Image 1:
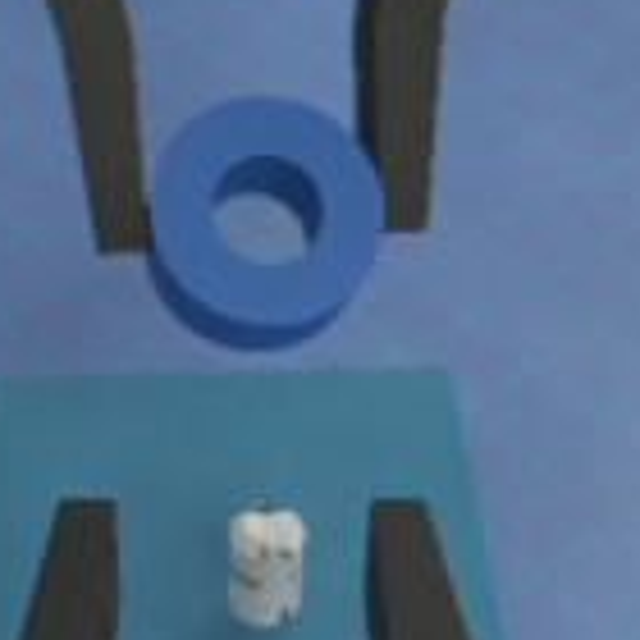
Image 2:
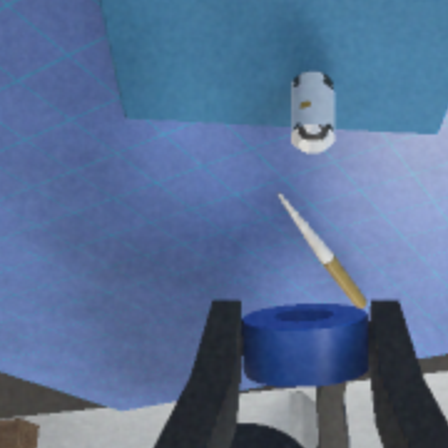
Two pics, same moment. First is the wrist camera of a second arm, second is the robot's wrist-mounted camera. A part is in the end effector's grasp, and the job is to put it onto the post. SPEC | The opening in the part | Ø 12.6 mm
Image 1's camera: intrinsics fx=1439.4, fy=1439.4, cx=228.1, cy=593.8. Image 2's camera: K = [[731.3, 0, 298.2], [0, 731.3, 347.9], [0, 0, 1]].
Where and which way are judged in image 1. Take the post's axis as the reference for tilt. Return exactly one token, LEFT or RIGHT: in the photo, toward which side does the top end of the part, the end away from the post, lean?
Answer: RIGHT
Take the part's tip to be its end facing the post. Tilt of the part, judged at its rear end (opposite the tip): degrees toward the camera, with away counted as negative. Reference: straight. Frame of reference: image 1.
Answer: 34°
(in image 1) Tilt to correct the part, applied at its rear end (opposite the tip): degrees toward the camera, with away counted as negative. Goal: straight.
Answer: -34°
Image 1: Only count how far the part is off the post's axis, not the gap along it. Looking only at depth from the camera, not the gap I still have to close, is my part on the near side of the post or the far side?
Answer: It's on the far side.
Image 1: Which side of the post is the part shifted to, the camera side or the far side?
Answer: The far side, 3.5 mm.
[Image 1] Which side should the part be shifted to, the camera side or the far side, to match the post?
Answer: The camera side, 3.5 mm.
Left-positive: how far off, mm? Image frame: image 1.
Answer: 2.8 mm
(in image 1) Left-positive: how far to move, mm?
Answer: -2.8 mm
